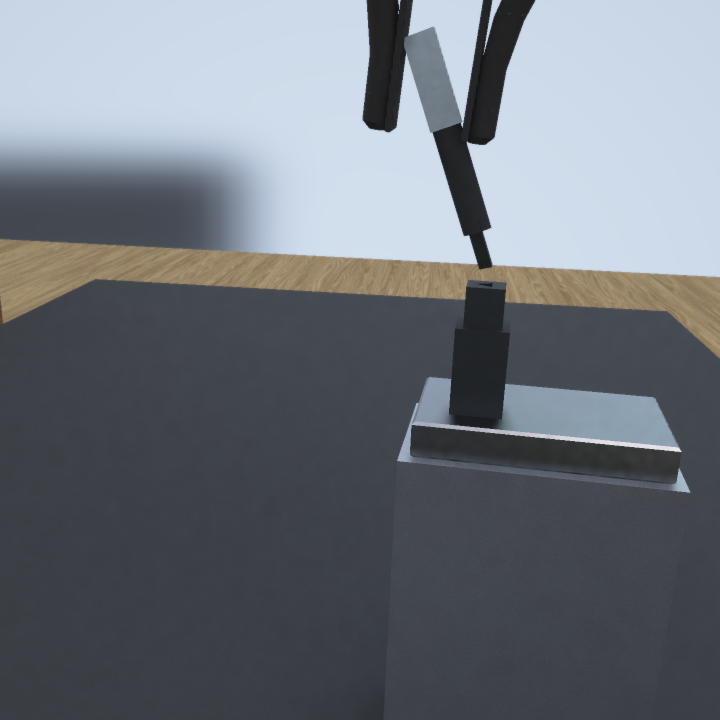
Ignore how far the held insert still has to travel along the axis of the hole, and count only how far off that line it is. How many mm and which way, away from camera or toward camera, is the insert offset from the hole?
3 mm away from the camera.
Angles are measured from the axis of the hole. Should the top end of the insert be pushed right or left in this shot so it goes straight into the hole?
Right.
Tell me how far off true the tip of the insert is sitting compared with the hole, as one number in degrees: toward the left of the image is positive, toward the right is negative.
-21°
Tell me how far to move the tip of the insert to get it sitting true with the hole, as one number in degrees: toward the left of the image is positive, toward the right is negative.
21°
